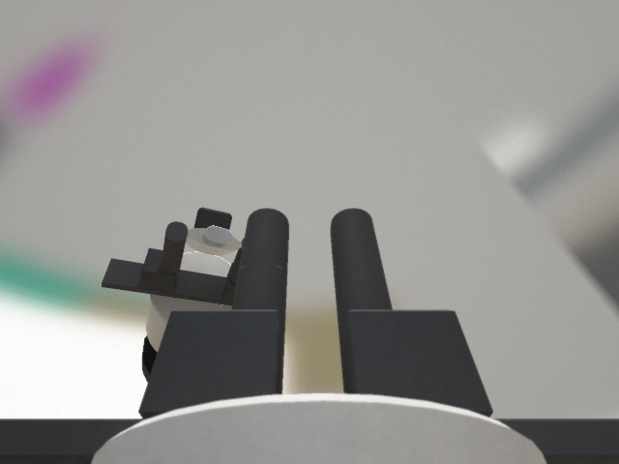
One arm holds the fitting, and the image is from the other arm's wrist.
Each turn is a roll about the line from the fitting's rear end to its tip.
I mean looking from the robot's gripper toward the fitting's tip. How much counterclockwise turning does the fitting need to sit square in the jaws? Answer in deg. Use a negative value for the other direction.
-4
